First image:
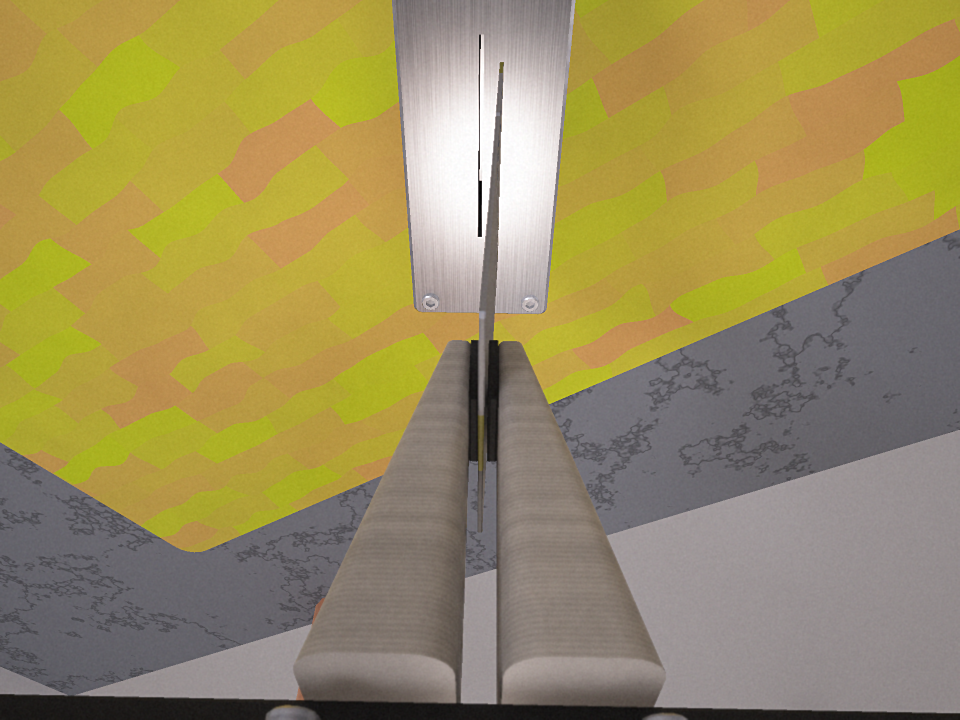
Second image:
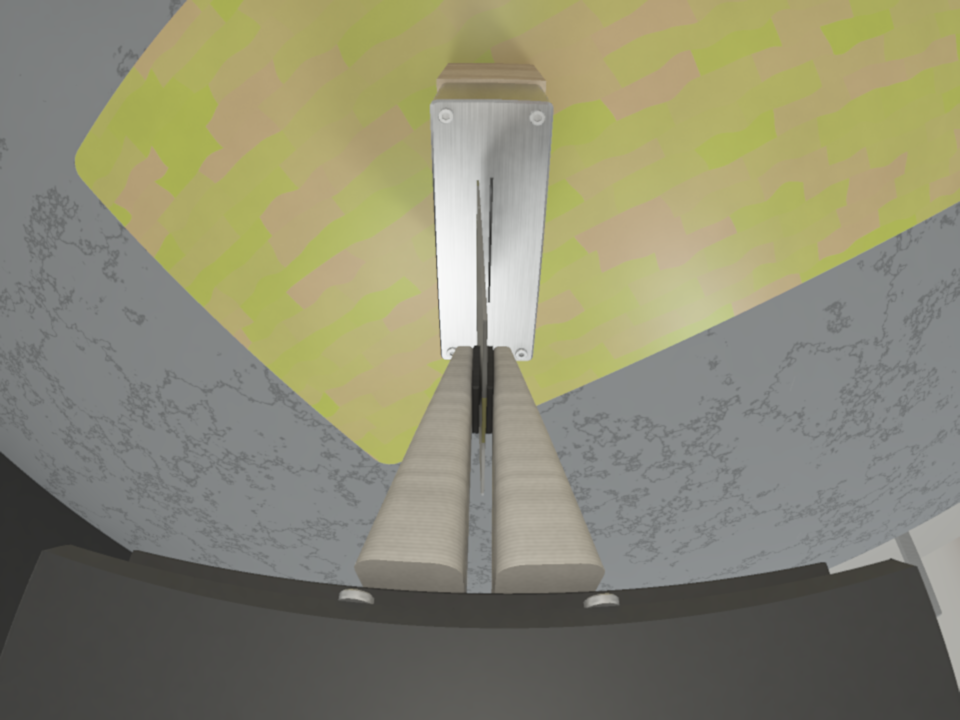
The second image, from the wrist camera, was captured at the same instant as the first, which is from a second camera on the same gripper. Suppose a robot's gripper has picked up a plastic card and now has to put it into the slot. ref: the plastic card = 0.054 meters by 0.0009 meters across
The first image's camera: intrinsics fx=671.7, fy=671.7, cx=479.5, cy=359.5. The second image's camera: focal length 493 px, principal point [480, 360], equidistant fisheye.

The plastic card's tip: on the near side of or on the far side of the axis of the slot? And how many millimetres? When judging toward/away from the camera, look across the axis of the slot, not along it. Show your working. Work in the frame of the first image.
The first image: leading end at [498, 172], slot at [480, 146]
The second image: leading end at [477, 251], slot at [490, 244]
Let g be the gap along the axis, d the offset away from the first image's camera, and s the offset to the right in the first image
s ≈ 4.7 mm
In the first image it looks 6.1 mm out along the axis: 0.41 g + 0.91 d - 0.03 s = 6.1
In the second image it looks 2.5 mm out along the axis: 0.46 g - 0.89 d - 0.01 s = 2.5
Solving: g = 10.0 mm, d = 2.3 mm
Answer: Far side, 2.3 mm

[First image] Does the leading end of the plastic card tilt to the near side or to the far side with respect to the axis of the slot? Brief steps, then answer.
If it were straight, the plastic card would be seen about 26° from end-on
It's seen about 29° from end-on
Its back end leans 29 - 26 = 3° to the far side, so its leading end points to the near side
Answer: Near side

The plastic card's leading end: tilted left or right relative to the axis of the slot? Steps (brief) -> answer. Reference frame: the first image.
Leading end at [498, 172]
50 mm back along its center line: [490, 298]
If it were straight, that would be at [499, 290]
The difference has a component of 9.4 px left
At about 5.1 px/mm, that's 9.4 / 5.1 = 1.8 mm
Its back end leans asin(1.8 / 50) = 2° that way, so its leading end points right
Answer: Right

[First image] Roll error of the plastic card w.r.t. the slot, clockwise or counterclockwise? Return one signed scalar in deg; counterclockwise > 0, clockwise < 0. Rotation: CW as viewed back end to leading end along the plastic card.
0

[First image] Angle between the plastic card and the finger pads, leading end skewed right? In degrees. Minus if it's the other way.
2
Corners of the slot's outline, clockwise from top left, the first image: [478, 39], [484, 39], [481, 233], [477, 233]
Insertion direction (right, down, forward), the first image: [0.02, -0.67, 0.74]
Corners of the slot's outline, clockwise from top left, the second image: [489, 180], [493, 180], [490, 300], [487, 300]
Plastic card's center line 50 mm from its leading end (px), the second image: [480, 329]
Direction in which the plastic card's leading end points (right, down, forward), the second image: [-0.02, -0.62, 0.79]
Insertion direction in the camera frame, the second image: [0.02, -0.65, 0.76]
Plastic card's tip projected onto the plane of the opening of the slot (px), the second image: [477, 238]
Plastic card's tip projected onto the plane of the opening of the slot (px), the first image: [498, 154]
